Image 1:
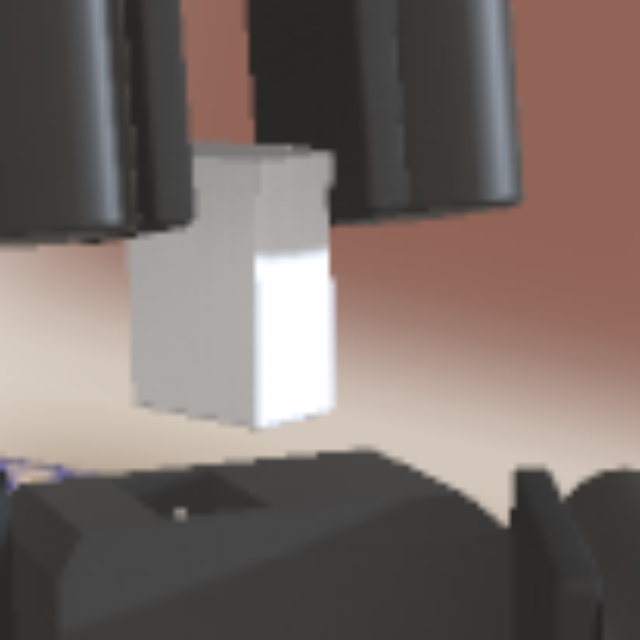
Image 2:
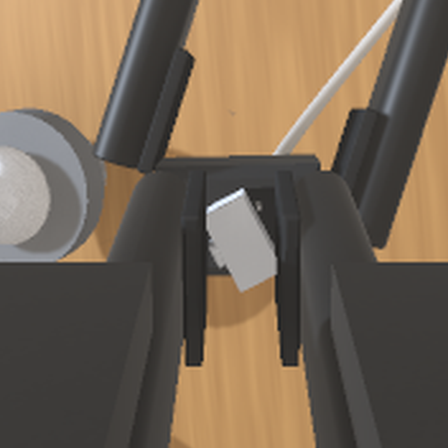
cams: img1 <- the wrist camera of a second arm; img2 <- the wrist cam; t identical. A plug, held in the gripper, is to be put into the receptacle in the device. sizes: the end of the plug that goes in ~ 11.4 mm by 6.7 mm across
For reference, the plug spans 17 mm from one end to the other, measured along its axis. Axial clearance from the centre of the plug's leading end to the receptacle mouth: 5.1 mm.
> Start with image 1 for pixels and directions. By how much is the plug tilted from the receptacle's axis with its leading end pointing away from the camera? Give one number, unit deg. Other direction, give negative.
2

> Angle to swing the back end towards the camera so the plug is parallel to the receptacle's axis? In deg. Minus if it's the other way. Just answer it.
-2

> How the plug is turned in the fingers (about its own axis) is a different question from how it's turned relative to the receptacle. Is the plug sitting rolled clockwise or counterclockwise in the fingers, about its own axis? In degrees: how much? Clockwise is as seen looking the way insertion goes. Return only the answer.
counterclockwise, 28 deg

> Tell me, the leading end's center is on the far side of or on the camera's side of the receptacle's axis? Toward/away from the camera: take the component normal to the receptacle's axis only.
far side

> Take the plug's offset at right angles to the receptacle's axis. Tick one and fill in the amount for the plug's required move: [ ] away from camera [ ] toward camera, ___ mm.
Toward camera, 0.9 mm

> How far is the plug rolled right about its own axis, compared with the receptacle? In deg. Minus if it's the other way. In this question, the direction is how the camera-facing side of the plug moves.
27

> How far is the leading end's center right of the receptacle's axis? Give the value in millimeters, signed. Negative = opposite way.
2.9

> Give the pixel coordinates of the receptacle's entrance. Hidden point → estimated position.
[188, 493]

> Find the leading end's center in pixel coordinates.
[231, 410]

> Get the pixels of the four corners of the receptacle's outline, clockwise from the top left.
[111, 481], [212, 471], [270, 507], [162, 518]

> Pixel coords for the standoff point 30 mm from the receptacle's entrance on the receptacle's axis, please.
[172, 16]

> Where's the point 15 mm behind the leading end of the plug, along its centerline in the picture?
[226, 174]

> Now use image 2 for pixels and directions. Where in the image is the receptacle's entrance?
[259, 220]

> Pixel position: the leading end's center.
[241, 226]

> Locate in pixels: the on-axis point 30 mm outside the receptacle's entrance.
[263, 260]

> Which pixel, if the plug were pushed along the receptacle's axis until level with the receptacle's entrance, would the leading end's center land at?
[241, 221]

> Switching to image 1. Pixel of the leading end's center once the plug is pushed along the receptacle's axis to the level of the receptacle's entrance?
[233, 489]

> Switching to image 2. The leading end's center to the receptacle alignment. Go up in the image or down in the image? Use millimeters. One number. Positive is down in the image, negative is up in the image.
-0.1

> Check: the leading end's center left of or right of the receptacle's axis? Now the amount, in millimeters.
left, 3.1 mm

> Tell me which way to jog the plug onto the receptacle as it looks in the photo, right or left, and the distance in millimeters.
Right, 3.1 millimeters
